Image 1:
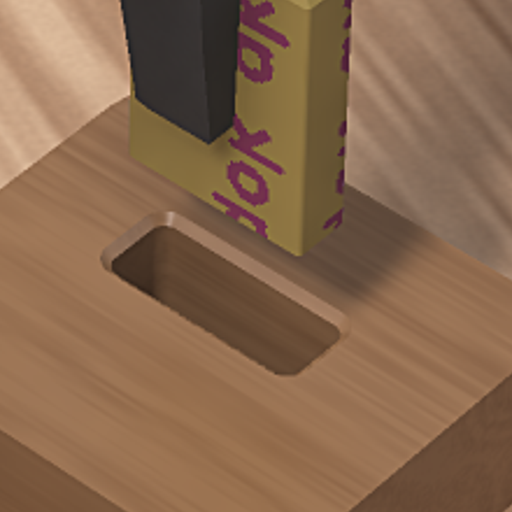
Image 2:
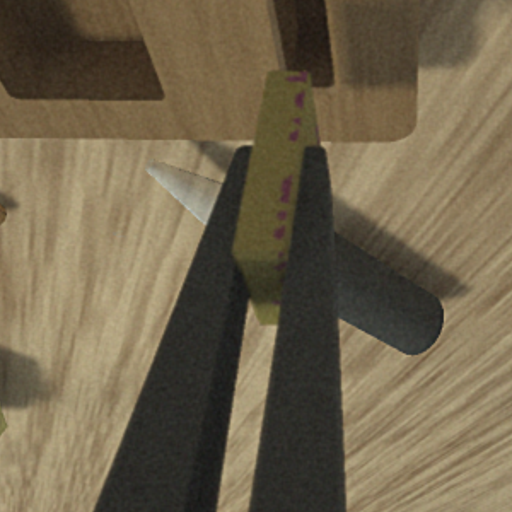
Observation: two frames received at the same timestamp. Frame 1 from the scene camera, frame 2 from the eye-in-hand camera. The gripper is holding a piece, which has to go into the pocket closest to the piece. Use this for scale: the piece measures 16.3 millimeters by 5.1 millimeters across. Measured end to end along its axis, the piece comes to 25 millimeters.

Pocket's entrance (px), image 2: [305, 47]
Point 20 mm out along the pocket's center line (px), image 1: [229, 91]
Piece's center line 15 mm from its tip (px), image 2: [281, 214]

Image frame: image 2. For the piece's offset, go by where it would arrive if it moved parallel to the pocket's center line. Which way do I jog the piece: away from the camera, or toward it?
toward

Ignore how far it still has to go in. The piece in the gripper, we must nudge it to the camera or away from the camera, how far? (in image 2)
To the camera, 0.7 mm.
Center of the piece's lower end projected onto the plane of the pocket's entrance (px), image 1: [232, 297]
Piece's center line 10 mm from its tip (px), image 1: [237, 91]
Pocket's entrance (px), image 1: [224, 292]
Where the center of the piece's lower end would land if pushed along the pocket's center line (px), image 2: [305, 51]

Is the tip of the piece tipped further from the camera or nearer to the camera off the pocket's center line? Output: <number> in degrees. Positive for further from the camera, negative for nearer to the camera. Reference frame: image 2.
0
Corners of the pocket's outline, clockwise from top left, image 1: [103, 259], [162, 213], [348, 325], [289, 373]
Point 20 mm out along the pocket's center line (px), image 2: [286, 171]
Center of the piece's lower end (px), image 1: [234, 194]
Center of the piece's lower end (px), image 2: [296, 111]
